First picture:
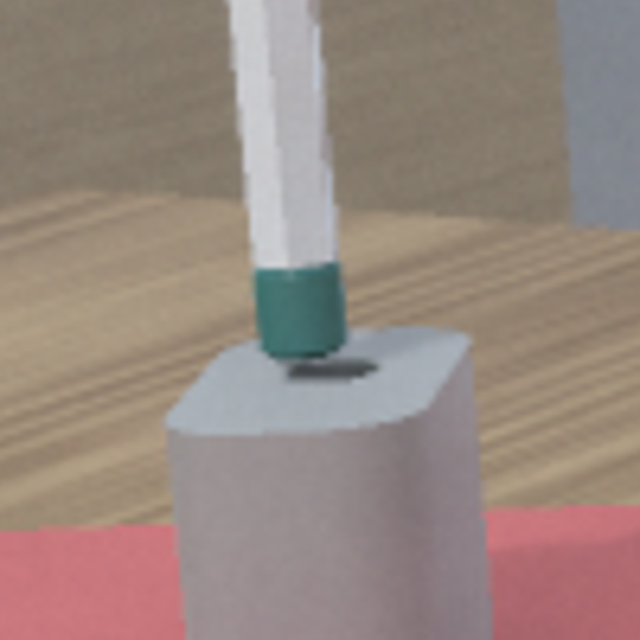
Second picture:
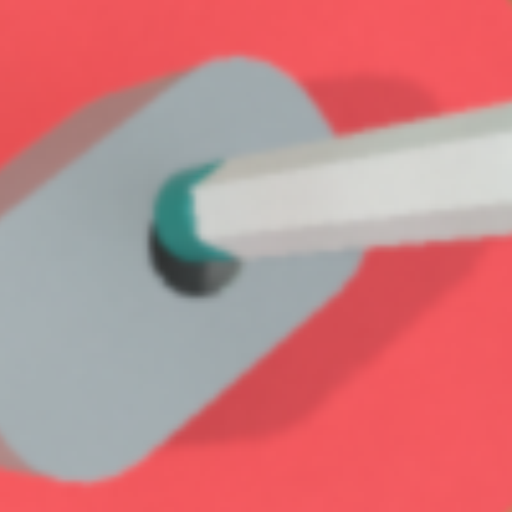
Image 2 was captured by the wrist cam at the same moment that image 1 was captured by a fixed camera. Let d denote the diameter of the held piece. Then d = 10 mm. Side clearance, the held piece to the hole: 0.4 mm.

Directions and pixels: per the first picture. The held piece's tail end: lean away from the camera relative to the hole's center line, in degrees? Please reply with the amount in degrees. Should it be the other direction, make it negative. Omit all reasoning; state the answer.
0
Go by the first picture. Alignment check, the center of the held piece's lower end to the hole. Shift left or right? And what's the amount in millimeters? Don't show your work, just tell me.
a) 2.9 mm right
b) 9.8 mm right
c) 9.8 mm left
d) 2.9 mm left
a
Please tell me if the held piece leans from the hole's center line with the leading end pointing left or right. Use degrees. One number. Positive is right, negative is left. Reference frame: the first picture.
0
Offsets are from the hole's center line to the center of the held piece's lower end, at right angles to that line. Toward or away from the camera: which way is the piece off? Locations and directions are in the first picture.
Away from the camera
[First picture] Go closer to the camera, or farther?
Closer.
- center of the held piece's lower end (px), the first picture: (304, 352)
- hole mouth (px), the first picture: (332, 370)
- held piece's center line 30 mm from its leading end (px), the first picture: (280, 84)
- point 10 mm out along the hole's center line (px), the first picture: (324, 281)
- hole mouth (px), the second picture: (198, 245)
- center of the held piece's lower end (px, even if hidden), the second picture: (194, 215)
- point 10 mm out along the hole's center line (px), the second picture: (236, 241)
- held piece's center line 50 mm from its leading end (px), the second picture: (428, 180)
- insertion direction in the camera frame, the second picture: [-0.46, -0.01, 0.89]
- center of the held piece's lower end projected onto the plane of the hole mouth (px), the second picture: (188, 216)
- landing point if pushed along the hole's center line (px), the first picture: (306, 369)
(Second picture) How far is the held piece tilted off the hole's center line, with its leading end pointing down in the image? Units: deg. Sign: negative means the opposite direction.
0
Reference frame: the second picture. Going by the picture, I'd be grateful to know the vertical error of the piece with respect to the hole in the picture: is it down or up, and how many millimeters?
Up, 3.2 mm
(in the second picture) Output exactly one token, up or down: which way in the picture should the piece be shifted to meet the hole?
down
